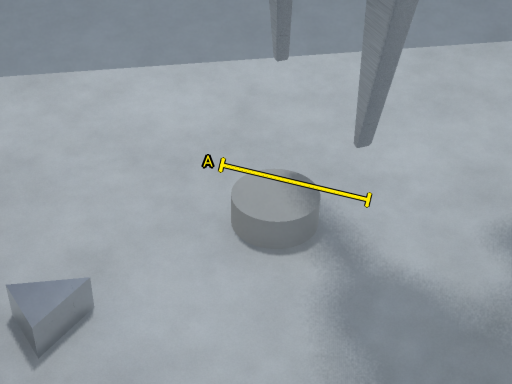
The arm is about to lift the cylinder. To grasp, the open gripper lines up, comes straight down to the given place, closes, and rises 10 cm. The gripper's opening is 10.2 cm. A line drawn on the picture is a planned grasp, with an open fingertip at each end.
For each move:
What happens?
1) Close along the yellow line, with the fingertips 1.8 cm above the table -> It slips out as the fingers close.
